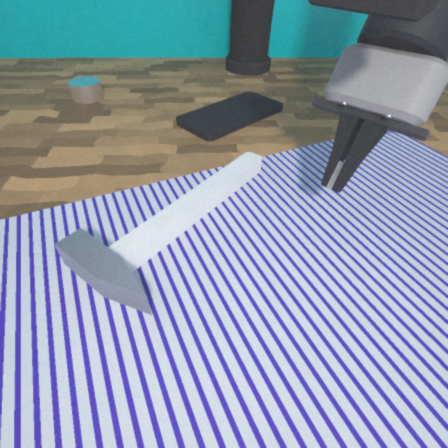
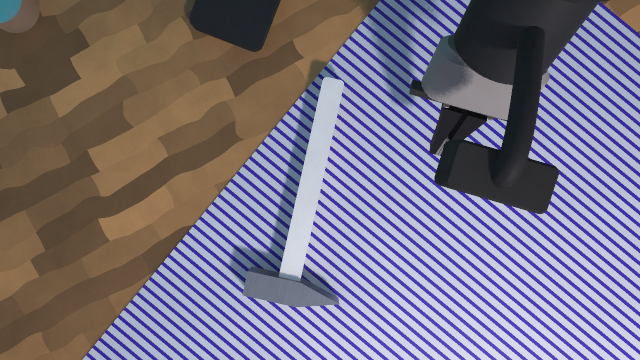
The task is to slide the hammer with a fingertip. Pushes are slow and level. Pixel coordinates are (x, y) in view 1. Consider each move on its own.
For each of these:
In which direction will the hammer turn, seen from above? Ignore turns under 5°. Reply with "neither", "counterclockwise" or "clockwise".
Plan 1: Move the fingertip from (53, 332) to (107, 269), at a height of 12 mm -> neither
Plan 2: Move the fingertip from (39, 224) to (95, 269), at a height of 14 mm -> counterclockwise
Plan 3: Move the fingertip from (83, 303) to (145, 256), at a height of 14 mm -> counterclockwise
